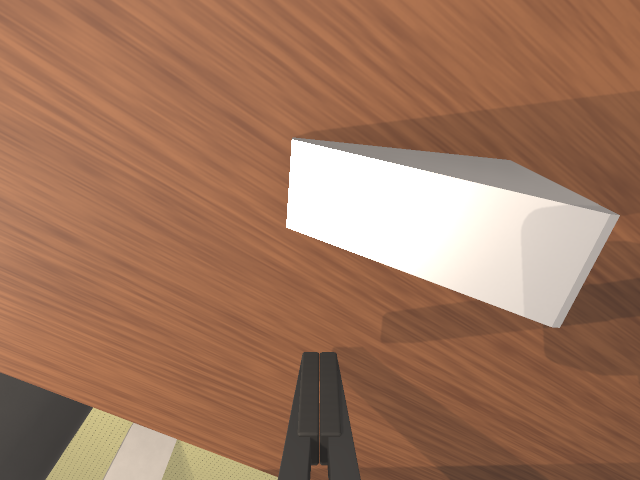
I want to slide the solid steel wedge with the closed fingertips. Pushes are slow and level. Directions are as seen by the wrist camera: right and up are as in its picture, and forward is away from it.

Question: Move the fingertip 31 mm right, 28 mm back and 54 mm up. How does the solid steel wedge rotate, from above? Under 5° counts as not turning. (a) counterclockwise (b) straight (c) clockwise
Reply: c

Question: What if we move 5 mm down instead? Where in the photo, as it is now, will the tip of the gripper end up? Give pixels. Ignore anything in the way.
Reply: (319, 380)

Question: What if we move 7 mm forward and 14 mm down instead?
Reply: (319, 395)

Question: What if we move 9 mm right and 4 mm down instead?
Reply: (344, 377)
